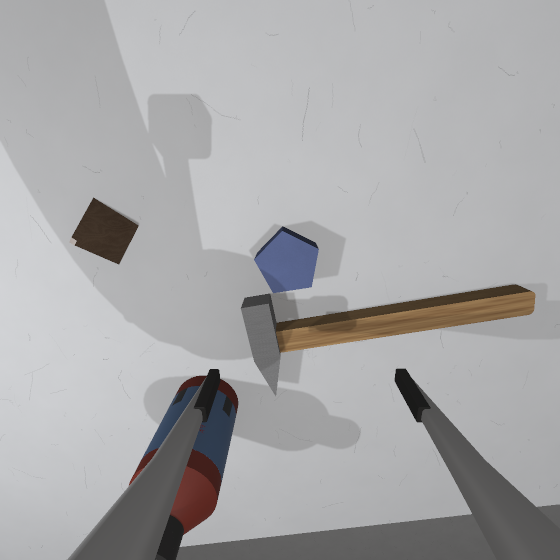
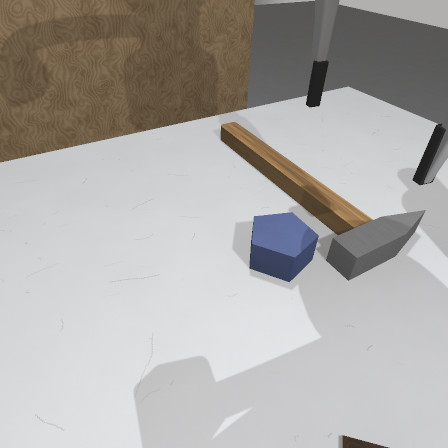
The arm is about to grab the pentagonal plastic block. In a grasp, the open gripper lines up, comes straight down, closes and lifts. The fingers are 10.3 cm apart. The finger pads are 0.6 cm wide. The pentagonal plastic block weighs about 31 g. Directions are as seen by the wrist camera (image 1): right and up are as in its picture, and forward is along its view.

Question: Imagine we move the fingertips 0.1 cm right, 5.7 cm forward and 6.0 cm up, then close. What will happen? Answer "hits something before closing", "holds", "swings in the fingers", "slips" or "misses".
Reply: holds
